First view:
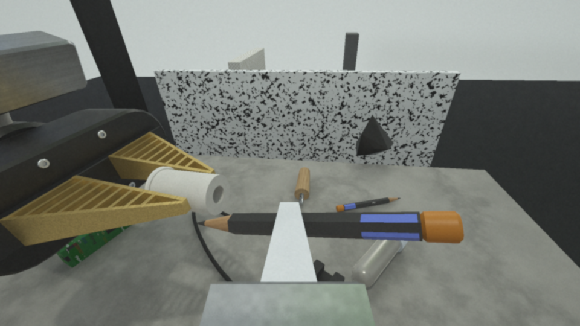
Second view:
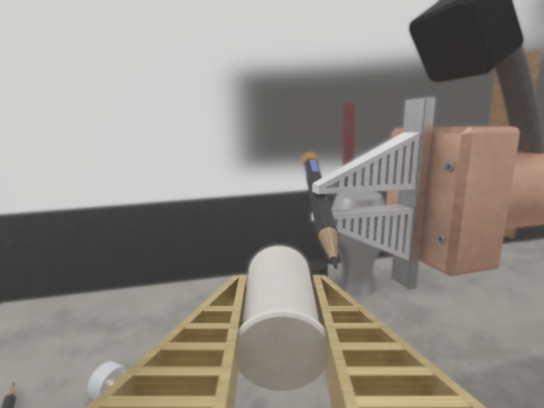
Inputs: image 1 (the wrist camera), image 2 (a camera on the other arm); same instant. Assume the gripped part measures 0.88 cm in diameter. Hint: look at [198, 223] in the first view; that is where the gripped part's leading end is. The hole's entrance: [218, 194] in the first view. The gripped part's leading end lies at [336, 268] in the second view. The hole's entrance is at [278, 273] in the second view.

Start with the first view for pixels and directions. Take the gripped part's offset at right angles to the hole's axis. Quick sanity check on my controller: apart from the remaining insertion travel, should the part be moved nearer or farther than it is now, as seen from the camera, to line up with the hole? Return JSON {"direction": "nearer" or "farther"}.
{"direction": "farther"}
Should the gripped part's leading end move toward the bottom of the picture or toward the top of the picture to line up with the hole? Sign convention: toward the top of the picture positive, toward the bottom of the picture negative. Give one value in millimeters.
+14.5
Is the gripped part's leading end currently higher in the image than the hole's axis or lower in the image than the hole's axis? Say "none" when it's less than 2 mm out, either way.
Lower
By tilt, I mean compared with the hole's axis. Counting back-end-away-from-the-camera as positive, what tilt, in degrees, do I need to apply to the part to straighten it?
9 degrees
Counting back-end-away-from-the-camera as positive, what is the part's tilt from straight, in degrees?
-9 degrees
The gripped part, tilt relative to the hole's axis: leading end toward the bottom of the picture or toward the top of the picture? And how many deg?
Down, 7°
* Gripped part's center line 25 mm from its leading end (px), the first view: [244, 223]
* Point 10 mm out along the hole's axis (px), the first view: [235, 197]
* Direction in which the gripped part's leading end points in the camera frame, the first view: [-0.90, 0.09, 0.42]
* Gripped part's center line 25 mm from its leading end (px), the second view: [326, 227]
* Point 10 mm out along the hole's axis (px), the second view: [278, 258]
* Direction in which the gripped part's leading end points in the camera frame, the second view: [0.00, 0.51, -0.86]
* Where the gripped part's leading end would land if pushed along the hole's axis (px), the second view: [337, 271]
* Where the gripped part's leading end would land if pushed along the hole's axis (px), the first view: [194, 222]
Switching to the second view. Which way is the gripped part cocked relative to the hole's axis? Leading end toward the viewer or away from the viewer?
Away
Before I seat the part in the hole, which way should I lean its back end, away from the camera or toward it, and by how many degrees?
Away from the camera, by 11 degrees.
